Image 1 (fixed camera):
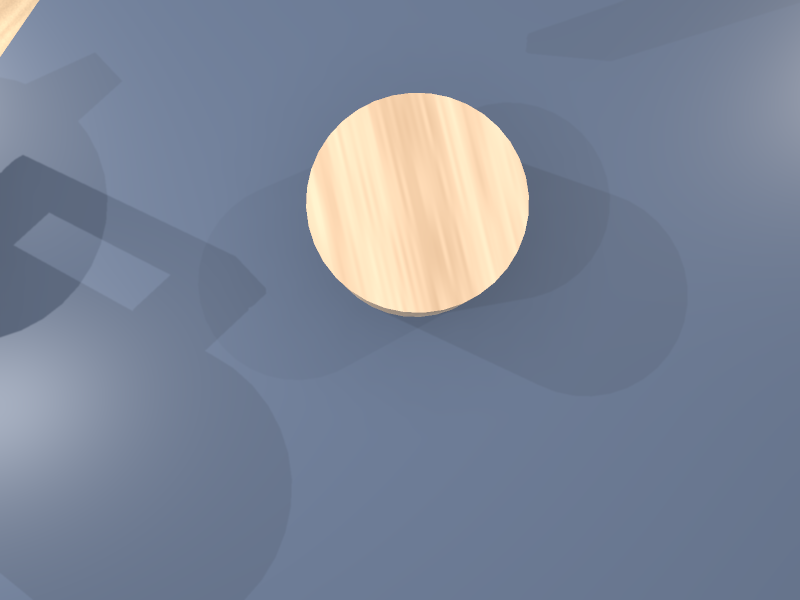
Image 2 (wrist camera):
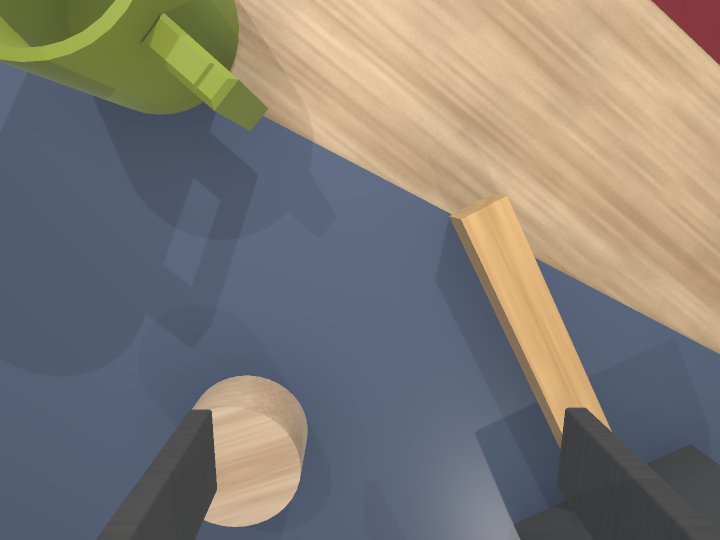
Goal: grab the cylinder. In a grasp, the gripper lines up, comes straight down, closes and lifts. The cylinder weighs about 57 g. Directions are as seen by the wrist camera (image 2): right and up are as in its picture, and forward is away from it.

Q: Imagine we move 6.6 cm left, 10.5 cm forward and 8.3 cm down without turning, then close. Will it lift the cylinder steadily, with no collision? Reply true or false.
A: false

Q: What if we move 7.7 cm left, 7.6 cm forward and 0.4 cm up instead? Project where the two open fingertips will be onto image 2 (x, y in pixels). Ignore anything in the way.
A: (101, 365) and (303, 365)

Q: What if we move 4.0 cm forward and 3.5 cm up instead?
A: (255, 299) and (504, 300)

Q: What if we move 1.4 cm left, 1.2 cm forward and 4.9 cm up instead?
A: (181, 259) and (488, 260)

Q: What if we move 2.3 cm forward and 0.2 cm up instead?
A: (242, 409) and (523, 407)

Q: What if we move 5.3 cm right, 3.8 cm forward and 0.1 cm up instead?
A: (404, 398) and (655, 397)

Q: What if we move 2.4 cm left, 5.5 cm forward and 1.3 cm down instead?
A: (204, 420) and (431, 419)

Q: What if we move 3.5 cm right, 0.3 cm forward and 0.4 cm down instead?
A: (351, 458) and (683, 456)
